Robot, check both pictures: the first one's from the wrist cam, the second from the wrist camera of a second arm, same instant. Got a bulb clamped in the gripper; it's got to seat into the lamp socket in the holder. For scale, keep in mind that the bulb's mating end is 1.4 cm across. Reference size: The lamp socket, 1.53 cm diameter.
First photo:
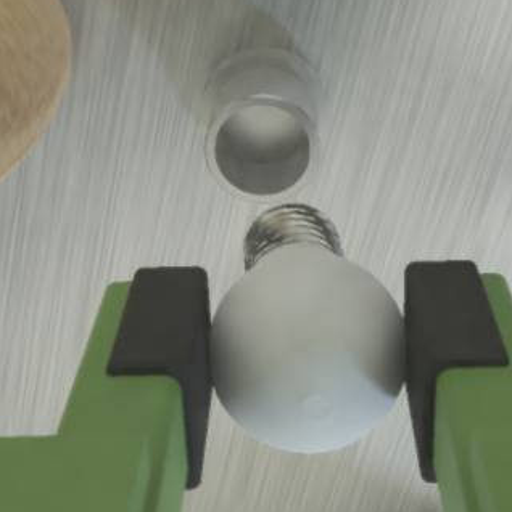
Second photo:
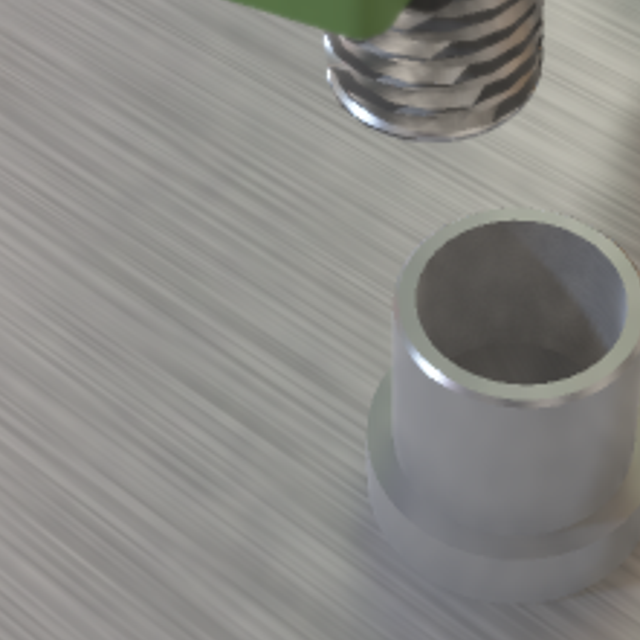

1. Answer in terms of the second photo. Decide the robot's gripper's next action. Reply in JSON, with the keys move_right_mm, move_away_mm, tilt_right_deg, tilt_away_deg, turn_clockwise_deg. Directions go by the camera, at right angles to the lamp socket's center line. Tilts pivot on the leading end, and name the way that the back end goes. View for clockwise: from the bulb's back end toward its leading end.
{"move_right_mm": 6.4, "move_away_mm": 2.4, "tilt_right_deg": 2, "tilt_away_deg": 4, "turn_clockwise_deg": 0}
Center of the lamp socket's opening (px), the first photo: [262, 151]
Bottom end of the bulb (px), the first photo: [291, 245]
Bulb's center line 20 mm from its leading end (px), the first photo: [302, 314]
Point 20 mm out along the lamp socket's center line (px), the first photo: [258, 200]
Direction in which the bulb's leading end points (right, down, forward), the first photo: [-0.10, -0.46, 0.88]
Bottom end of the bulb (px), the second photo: [434, 67]
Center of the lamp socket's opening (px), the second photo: [521, 298]
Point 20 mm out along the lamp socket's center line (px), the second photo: [533, 93]
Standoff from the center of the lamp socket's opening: 24 mm
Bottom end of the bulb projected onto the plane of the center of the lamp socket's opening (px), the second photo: [430, 321]
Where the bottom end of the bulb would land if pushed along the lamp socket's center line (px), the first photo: [291, 180]
